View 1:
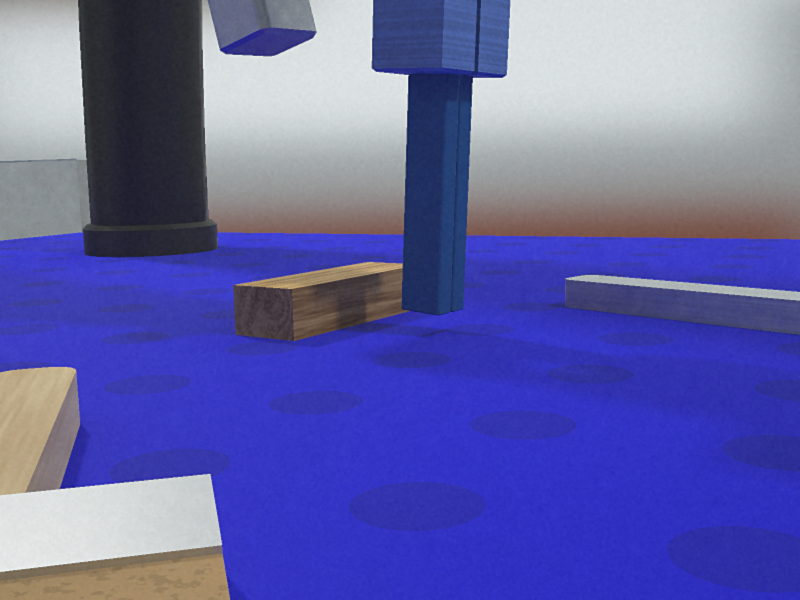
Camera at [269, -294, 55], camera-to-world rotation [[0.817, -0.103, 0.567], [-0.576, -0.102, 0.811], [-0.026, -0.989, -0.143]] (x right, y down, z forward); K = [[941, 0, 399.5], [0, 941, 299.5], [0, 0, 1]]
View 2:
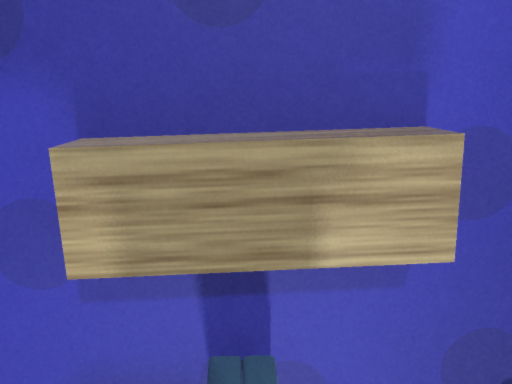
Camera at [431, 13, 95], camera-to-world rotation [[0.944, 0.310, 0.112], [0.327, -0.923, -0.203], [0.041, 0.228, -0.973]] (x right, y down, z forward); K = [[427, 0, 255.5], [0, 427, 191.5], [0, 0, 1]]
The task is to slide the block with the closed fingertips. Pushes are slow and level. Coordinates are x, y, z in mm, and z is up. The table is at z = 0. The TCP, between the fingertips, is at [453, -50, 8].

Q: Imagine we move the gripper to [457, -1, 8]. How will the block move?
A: It slides, and turns counterclockwise by about 25° (seen from above).

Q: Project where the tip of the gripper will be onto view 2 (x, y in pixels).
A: [334, 197]

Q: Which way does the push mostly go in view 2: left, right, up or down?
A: up
